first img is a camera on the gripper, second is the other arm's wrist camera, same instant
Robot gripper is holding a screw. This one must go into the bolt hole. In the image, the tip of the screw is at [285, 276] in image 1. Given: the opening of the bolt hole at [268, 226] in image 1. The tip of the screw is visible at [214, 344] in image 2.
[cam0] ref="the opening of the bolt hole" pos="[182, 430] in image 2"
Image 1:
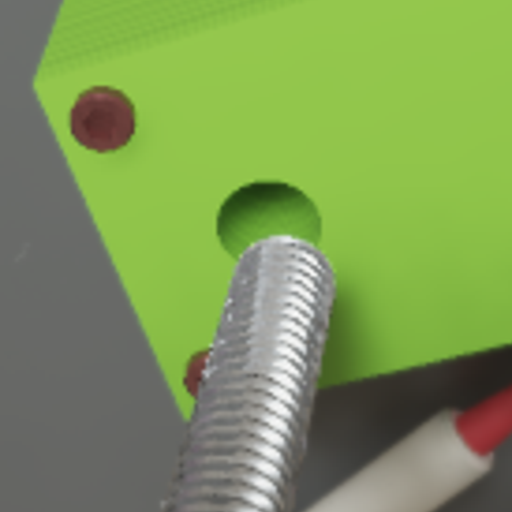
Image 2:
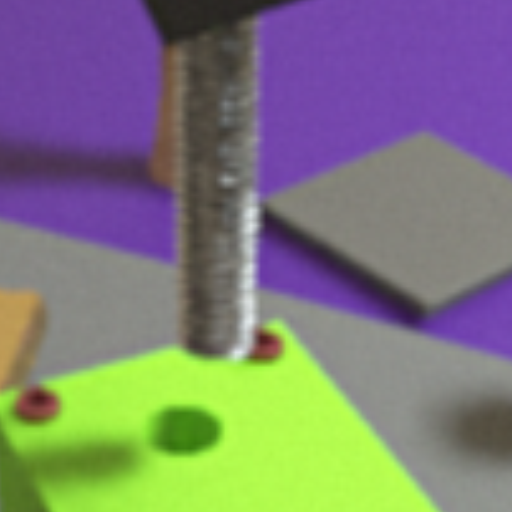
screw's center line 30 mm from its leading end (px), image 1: [235, 480]
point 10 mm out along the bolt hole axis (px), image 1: [265, 279]
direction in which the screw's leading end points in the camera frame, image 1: [0.19, -0.52, 0.83]
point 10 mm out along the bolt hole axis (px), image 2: [182, 370]
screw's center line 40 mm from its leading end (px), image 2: [216, 46]
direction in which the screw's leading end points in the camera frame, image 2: [0.01, 0.79, 0.62]
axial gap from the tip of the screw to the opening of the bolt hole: 15.3 mm
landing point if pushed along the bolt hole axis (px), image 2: [212, 438]
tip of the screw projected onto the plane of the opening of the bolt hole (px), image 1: [289, 195]
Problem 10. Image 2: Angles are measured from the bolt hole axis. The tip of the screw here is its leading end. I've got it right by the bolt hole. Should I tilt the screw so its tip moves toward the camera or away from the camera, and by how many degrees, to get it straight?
Tip away from the camera, 6°
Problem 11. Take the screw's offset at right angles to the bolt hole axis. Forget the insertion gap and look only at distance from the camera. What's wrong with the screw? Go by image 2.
Too close to the camera.
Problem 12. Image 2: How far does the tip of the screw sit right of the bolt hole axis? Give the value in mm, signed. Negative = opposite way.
4.0
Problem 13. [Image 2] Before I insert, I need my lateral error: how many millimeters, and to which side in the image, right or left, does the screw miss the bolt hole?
4.0 mm, right
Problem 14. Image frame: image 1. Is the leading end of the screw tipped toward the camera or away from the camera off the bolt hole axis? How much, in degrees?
0°
